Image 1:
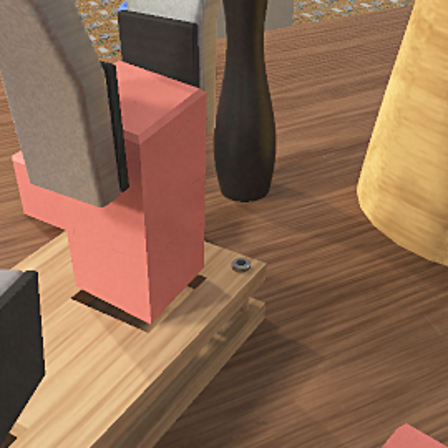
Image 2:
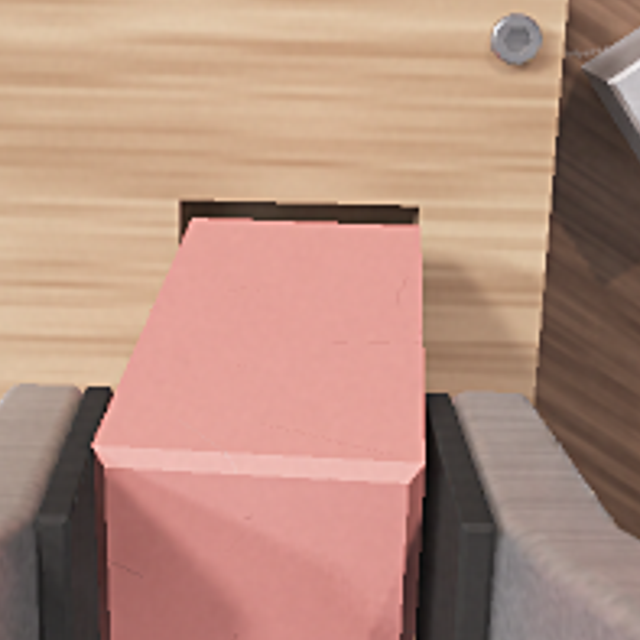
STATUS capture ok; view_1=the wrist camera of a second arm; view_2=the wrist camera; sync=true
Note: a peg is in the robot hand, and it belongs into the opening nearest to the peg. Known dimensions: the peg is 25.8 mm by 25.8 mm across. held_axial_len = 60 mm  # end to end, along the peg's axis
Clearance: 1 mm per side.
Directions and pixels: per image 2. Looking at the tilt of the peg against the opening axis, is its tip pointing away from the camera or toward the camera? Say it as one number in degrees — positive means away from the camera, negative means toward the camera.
-6

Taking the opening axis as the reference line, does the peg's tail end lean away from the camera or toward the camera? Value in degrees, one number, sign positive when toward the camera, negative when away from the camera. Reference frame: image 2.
-6

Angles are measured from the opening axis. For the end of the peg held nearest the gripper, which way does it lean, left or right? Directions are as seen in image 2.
left

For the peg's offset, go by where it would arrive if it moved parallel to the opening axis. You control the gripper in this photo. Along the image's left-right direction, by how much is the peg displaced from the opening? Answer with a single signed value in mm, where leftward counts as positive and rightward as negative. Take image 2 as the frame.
-1 mm

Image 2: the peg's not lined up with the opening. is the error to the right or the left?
to the right

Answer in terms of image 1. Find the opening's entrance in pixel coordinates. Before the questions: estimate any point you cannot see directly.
x=139, y=287

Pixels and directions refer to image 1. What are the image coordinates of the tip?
x=141, y=279

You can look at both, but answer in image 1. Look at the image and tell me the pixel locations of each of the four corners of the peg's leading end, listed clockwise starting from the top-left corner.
x=82, y=288, x=133, y=241, x=198, y=271, x=150, y=322

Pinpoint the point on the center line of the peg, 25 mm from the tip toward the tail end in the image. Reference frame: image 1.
x=136, y=212

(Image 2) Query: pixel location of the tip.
x=304, y=324

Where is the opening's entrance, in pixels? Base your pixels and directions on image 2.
x=295, y=318

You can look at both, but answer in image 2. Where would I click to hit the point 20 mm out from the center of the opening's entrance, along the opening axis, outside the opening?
x=297, y=370

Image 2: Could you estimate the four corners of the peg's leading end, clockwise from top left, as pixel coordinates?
x=204, y=225, x=409, y=232, x=400, y=419, x=205, y=409

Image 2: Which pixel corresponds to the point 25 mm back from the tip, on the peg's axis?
x=287, y=416

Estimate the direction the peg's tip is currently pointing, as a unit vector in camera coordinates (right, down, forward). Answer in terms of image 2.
[0.11, -0.38, 0.92]

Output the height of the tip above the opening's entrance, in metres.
0.002

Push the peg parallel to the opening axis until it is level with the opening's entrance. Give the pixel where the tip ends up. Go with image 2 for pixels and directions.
x=303, y=318

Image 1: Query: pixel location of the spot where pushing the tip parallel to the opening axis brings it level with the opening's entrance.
x=142, y=286
